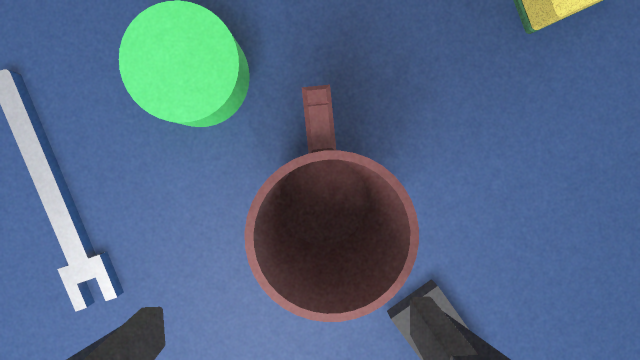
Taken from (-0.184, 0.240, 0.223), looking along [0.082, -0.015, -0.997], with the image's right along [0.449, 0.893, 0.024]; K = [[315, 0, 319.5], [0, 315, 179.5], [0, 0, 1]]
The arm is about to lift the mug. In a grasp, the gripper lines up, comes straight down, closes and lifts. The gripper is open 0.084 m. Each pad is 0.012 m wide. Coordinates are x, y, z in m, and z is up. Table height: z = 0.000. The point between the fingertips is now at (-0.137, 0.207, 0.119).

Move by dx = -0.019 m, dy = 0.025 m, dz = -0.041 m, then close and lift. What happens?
It's held firmly, and lifts cleanly.

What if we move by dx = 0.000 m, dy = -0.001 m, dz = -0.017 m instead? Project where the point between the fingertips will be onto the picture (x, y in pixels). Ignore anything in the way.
(290, 299)

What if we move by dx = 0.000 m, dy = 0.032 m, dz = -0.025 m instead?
(361, 256)

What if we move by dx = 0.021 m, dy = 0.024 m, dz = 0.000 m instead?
(377, 343)
